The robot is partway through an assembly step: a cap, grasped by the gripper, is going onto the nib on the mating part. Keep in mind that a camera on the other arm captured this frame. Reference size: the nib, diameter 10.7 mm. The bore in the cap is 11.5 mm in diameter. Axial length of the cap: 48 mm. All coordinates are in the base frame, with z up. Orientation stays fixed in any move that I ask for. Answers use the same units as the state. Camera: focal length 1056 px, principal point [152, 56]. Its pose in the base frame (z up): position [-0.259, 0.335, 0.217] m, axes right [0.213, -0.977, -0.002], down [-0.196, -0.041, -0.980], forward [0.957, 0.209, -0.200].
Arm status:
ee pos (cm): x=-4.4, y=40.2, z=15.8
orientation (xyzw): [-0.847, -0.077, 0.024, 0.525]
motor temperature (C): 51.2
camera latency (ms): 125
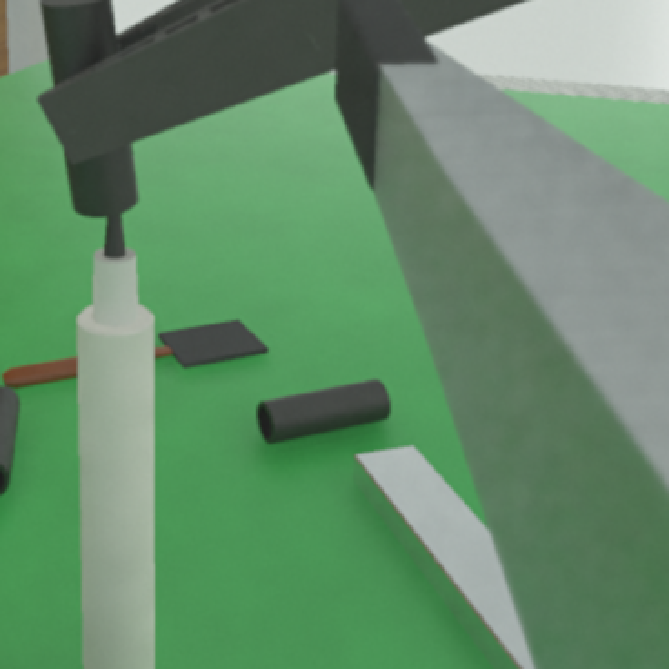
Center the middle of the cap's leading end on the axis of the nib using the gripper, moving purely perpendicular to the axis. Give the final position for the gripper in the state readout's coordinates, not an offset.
x=-4.4, y=40.0, z=15.8
